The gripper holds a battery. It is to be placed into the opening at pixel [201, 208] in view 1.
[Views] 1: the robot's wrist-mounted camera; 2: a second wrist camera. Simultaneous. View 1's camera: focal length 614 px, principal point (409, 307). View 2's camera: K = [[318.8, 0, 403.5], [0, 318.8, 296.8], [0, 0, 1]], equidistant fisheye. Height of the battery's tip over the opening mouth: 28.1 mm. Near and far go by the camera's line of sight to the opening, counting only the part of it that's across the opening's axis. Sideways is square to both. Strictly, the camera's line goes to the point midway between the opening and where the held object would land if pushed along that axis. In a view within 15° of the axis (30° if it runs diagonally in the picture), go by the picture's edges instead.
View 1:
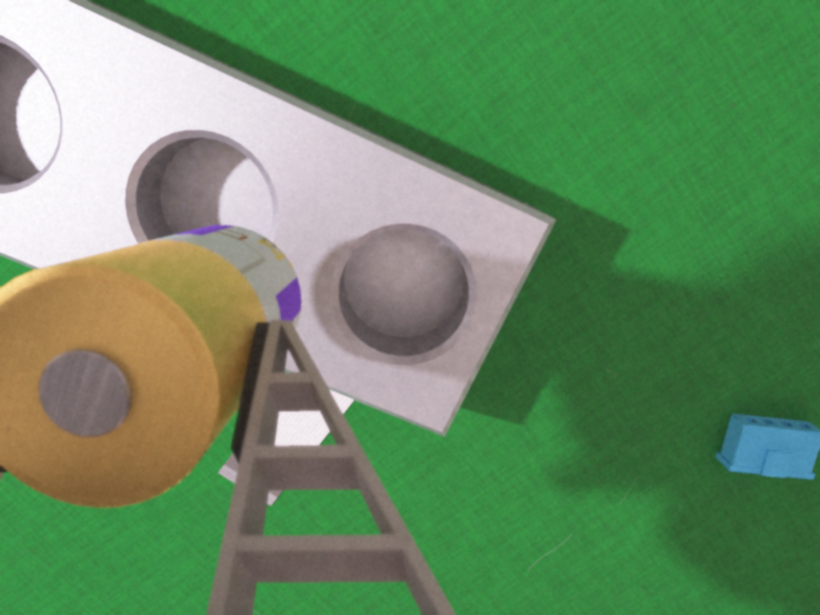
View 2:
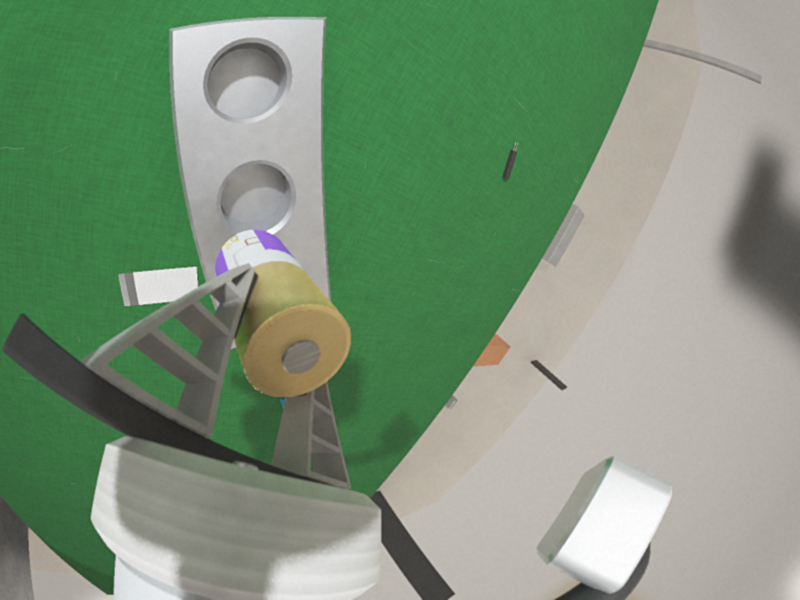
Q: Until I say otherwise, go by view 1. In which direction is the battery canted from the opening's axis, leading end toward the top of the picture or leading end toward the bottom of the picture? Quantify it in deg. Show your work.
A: Leading end at (228, 298)
50 mm back along its center line: (127, 365)
If it were straight, that would be at (133, 387)
The difference has a component of 21.5 px toward the top of the picture
At about 6.95 px/mm, that's 21.5 / 6.95 = 3.1 mm
Its tail end leans asin(3.1 / 50) = 4° that way, so its leading end points toward the bottom of the picture
Answer: 4° down

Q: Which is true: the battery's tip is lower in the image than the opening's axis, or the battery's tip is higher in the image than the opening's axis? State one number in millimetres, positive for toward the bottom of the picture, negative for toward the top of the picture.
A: 21.1

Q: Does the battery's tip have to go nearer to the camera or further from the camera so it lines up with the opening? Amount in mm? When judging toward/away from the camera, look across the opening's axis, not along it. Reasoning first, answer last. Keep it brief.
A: View 1: leading end at (228, 298), opening at (201, 208)
View 2: leading end at (252, 266), opening at (257, 200)
Let g be the gap along the axis, d the offset away from view 1's camera, and s the offset downward in view 1
s ≈ 21.1 mm
In view 1 it looks 2.7 mm out along the axis: 0.33 g + 0.93 d - 0.18 s = 2.7
In view 2 it looks 23.0 mm out along the axis: 0.32 g - 0.77 d + 0.55 s = 23.0
Solving: g = 28.3 mm, d = -3.0 mm
Answer: 3.0 mm further
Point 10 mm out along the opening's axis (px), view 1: (188, 213)
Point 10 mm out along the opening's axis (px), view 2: (260, 206)
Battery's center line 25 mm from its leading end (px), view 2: (266, 294)
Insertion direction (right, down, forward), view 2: [-0.53, -0.53, 0.66]
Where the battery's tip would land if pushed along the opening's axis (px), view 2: (244, 240)
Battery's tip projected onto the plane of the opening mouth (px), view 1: (257, 271)

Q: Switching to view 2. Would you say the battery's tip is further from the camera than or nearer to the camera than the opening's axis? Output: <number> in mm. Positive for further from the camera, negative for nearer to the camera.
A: 16.7
